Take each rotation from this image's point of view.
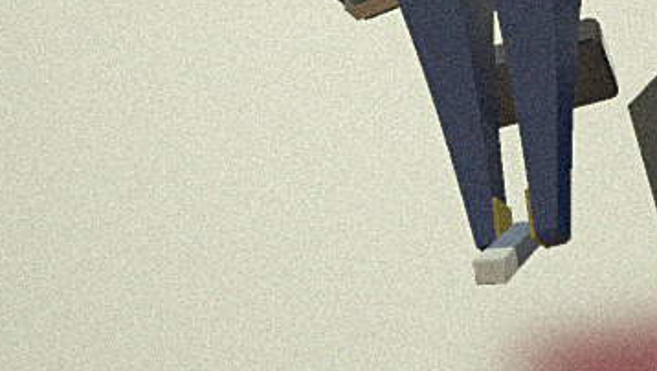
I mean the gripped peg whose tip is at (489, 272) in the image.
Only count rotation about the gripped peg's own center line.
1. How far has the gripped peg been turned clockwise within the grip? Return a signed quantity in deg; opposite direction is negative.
+8.2
